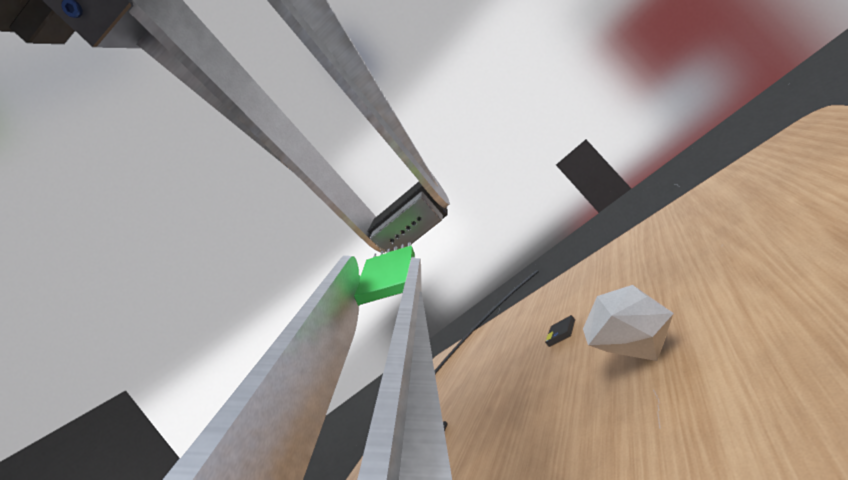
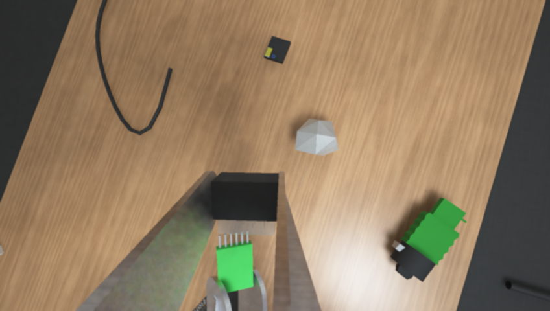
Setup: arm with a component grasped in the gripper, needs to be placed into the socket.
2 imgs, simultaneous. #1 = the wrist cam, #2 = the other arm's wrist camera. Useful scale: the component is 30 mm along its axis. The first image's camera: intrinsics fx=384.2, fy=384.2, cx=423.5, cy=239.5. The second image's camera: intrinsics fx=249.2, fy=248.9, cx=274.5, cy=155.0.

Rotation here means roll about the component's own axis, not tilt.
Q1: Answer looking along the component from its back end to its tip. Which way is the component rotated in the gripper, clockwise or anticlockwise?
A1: anticlockwise

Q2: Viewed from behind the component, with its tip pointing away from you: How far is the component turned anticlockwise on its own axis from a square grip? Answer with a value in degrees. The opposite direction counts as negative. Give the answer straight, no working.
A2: +19.1

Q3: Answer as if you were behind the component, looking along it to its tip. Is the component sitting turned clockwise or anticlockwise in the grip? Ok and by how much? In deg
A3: anticlockwise, 19.1 deg

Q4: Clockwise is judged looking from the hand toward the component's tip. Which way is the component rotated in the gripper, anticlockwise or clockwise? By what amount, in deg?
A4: anticlockwise, 19.1 deg

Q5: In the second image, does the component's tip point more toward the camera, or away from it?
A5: toward
